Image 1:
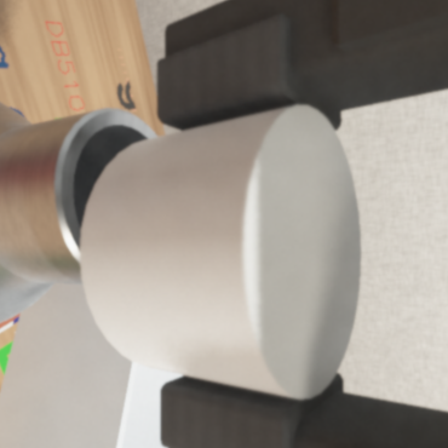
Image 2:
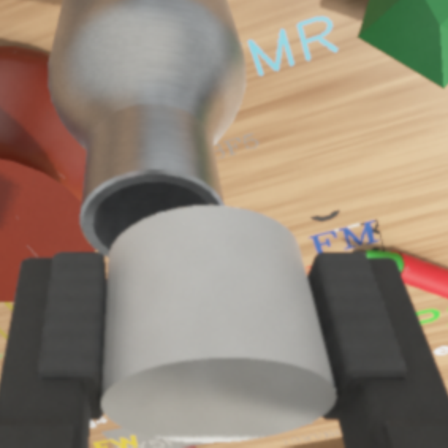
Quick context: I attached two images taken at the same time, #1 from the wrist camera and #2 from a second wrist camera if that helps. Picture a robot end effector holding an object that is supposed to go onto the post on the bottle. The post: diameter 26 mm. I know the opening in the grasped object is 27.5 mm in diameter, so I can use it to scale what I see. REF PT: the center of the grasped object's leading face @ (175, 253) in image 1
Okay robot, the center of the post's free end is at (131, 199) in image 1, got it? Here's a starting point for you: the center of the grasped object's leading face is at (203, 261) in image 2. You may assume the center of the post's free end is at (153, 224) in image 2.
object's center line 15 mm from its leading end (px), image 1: (269, 252)
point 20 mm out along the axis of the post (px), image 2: (157, 333)
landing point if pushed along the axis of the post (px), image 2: (198, 223)
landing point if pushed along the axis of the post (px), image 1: (132, 252)

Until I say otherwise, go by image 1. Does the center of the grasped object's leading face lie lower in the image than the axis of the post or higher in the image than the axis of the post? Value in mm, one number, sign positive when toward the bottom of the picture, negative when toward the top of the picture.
8.0

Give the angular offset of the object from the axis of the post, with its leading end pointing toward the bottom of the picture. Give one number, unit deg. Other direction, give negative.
1

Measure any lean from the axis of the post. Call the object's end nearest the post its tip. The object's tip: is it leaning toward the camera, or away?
away

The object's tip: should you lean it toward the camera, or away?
toward

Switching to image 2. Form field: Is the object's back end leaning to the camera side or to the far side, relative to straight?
The back end leans 6° to the far side.

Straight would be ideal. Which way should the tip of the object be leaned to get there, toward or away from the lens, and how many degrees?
Away from the lens, 6°
